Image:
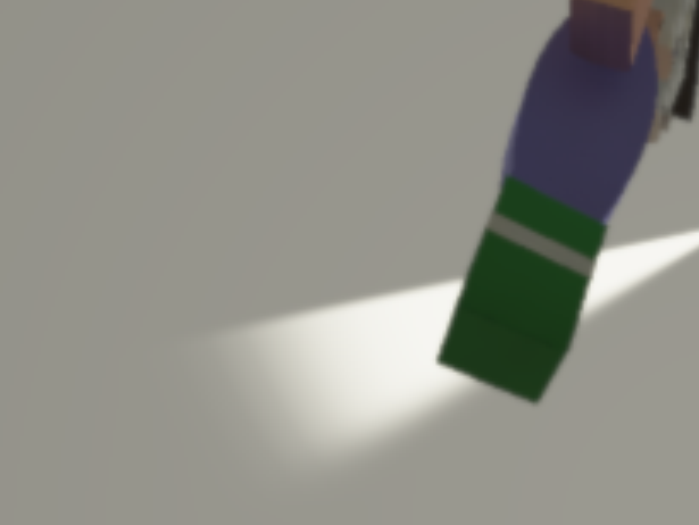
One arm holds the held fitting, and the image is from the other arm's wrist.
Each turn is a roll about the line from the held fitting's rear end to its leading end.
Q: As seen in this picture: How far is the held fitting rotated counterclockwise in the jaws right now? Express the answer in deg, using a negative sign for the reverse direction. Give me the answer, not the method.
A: -18
